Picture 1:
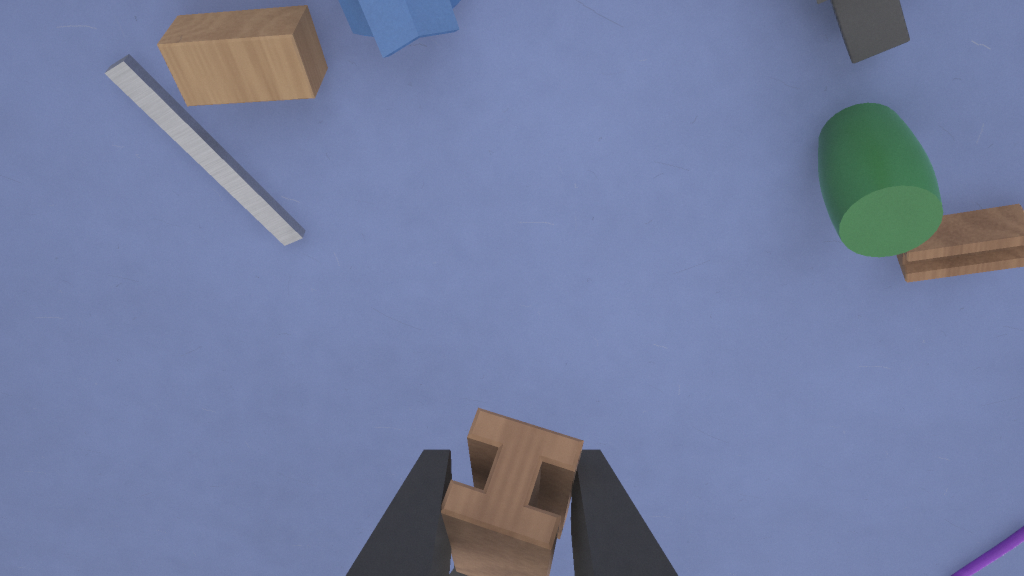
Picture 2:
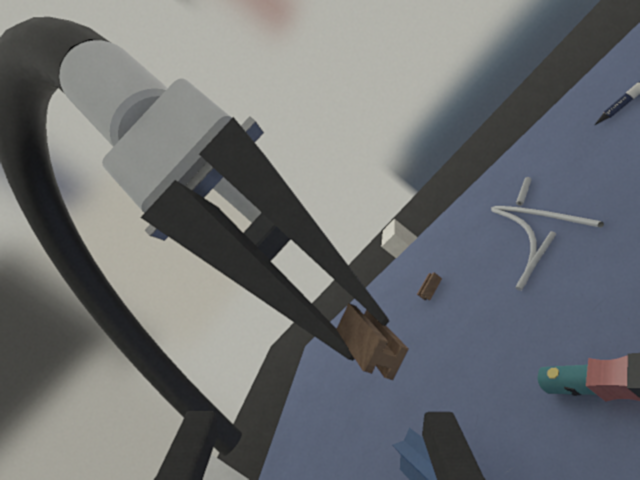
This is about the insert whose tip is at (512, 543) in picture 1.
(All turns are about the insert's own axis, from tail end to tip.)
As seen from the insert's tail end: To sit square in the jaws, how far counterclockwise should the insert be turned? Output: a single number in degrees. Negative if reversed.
18
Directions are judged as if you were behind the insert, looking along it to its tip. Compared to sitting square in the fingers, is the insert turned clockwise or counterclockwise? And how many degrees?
Clockwise, 18°
